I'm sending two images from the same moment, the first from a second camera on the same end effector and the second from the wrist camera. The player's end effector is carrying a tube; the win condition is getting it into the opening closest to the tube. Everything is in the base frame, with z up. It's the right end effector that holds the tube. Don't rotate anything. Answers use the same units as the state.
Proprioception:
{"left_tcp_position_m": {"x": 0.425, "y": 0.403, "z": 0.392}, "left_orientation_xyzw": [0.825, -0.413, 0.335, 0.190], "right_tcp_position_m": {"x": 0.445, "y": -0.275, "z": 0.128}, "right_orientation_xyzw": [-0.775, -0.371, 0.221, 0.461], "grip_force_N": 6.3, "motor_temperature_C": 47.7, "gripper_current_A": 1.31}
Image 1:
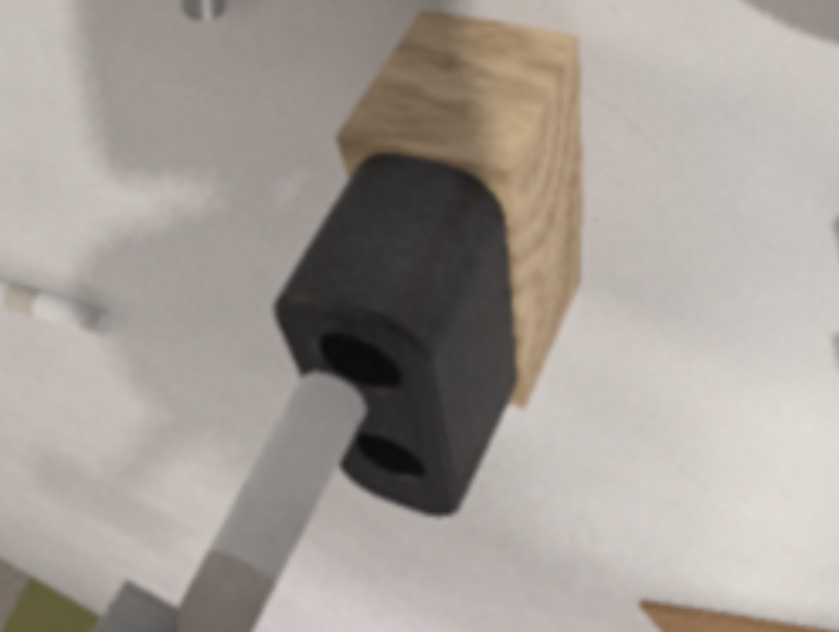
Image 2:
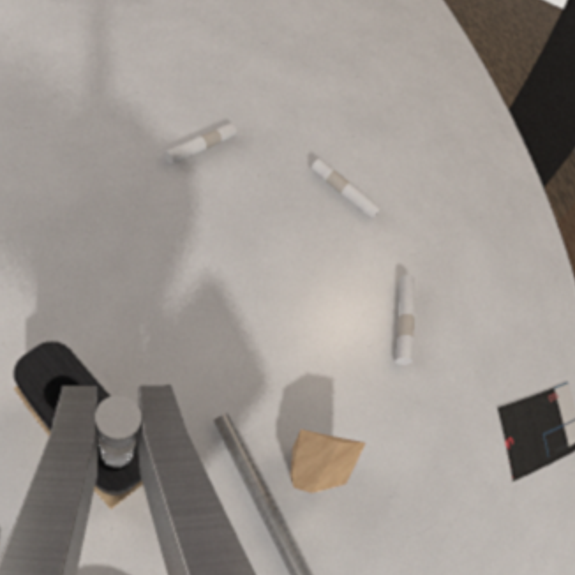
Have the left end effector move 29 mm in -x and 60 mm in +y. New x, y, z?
{"x": 0.396, "y": 0.463, "z": 0.392}
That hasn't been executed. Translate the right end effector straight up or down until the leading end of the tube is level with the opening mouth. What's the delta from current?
{"x": 0.000, "y": 0.000, "z": -0.007}
